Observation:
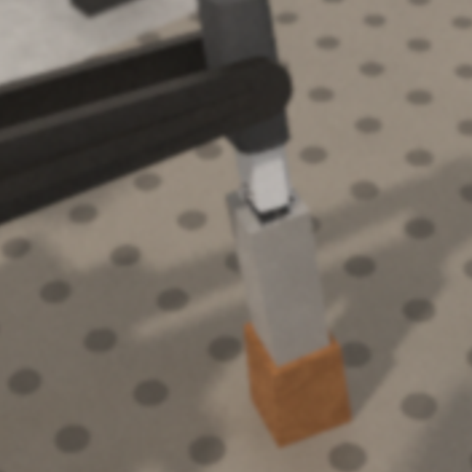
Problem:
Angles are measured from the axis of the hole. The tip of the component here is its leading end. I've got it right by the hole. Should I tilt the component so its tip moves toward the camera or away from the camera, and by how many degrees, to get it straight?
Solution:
Tip away from the camera, 13°
